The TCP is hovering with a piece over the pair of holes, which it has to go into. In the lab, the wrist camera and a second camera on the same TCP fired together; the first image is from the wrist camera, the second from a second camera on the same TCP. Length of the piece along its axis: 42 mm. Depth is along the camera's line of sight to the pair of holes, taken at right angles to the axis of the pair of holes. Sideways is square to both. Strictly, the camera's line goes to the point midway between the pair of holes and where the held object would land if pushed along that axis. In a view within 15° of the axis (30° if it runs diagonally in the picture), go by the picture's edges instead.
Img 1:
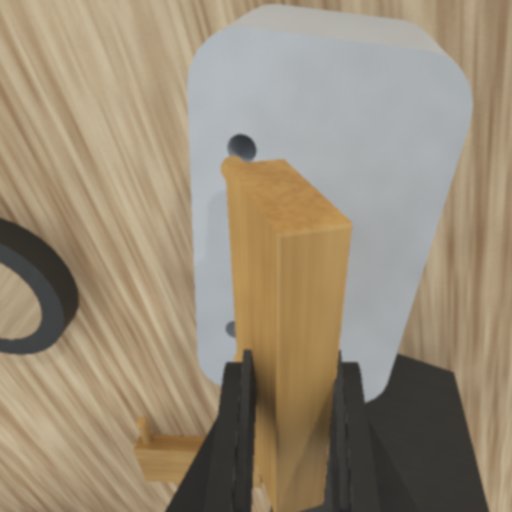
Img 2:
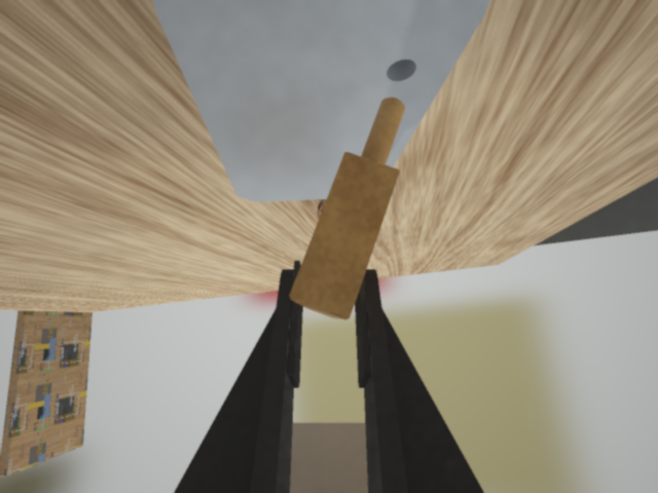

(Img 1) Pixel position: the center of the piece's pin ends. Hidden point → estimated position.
[237, 274]
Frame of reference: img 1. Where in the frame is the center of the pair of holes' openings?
[238, 251]
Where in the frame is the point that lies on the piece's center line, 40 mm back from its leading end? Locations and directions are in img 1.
[301, 396]
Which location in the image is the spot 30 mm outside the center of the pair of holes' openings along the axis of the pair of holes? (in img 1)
[209, 332]
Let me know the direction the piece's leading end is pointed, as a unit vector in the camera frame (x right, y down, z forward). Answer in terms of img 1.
[-0.34, -0.57, 0.74]
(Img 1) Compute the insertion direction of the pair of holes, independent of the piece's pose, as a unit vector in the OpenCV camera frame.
[0.09, -0.62, 0.78]
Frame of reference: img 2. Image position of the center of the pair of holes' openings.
[374, 135]
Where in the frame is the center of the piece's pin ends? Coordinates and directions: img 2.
[374, 159]
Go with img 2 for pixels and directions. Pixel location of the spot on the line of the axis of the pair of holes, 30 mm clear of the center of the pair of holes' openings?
[389, 241]
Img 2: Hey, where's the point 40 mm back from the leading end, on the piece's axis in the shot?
[322, 304]
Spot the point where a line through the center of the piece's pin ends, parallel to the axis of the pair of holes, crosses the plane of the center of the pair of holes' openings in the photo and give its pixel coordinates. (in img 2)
[371, 133]
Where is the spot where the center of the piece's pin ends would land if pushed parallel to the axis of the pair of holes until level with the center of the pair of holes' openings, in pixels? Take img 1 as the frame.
[243, 256]
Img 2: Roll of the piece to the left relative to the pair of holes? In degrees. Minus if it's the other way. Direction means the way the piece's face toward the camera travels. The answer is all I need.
4
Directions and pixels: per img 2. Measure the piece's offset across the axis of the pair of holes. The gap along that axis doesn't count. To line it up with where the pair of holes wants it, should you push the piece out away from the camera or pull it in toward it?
Push out
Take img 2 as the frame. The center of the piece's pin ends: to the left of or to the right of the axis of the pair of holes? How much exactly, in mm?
left, 0.8 mm
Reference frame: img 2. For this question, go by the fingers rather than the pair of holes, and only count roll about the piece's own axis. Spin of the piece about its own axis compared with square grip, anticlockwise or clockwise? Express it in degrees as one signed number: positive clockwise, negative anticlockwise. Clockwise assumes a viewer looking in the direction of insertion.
1
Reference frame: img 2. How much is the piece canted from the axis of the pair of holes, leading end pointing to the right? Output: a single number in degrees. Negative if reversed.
25
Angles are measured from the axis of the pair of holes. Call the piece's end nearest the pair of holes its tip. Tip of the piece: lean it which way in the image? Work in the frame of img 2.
Left
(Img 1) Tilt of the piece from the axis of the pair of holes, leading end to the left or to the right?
left
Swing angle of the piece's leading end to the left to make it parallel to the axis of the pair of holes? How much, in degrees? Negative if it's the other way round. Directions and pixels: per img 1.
-23
